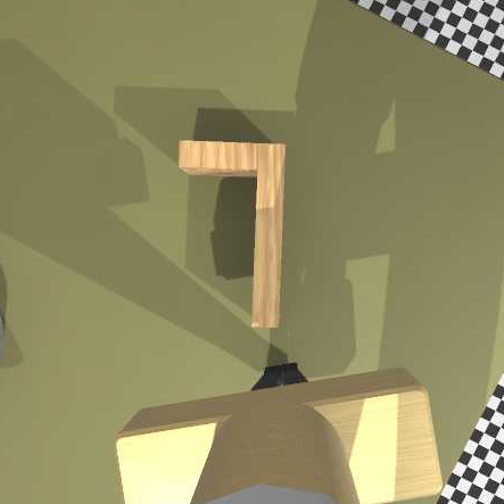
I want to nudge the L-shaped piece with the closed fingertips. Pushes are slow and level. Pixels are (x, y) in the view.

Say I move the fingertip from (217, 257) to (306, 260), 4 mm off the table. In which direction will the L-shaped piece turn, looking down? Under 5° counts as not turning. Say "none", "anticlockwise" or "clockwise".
anticlockwise
